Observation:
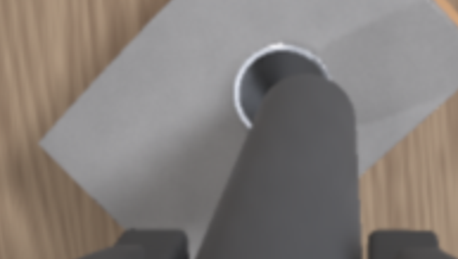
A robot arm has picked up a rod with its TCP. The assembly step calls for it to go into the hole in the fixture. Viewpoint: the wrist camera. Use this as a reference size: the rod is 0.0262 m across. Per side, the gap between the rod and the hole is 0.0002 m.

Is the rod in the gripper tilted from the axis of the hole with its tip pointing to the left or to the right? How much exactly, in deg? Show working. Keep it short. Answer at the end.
Tip at (306, 122)
50 mm back along its center line: (296, 179)
If it were straight, that would be at (287, 178)
The difference has a component of 8.9 px to the right
At about 4.75 px/mm, that's 8.9 / 4.75 = 1.9 mm
Its back end leans asin(1.9 / 50) = 2° that way, so its tip points to the left
Answer: 2° left
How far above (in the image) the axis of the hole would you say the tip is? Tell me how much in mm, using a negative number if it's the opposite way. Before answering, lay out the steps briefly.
Tip at (306, 122), hole at (283, 94)
Gap along the axis ≈ 24.6 mm
Pushed straight in, it lands at (313, 102)
Its miss has a component of 8.2 px toward the bottom of the picture
Scale that way ≈ 3.34 px/mm
Offset = 8.2 / 3.34 = 2.5 mm
Answer: -2.5
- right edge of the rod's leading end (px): (355, 121)
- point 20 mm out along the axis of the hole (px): (275, 109)
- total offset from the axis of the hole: 9.2 mm
